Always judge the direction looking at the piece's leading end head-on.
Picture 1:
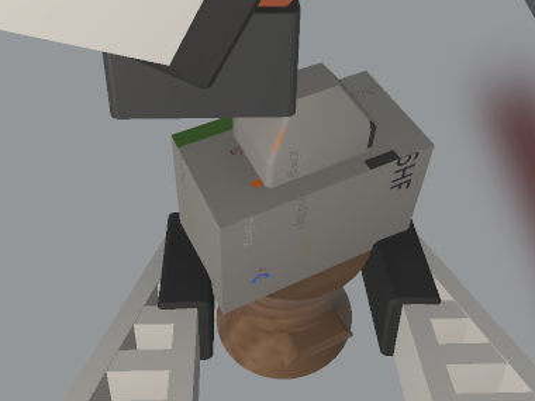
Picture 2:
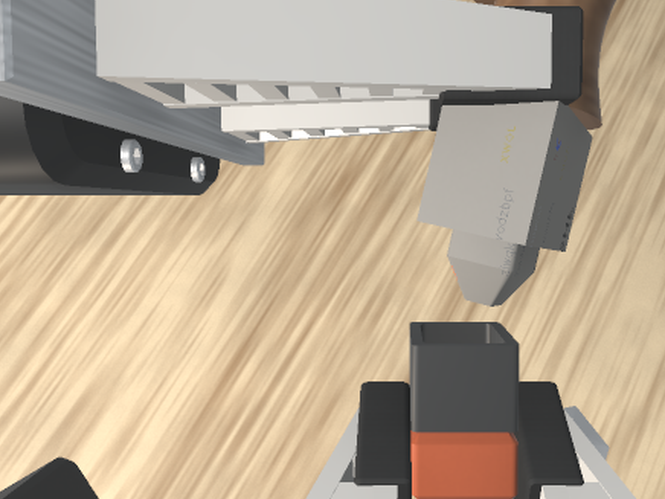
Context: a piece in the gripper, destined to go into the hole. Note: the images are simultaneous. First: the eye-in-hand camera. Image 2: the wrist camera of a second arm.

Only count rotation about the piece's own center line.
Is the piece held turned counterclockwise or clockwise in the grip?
Counterclockwise
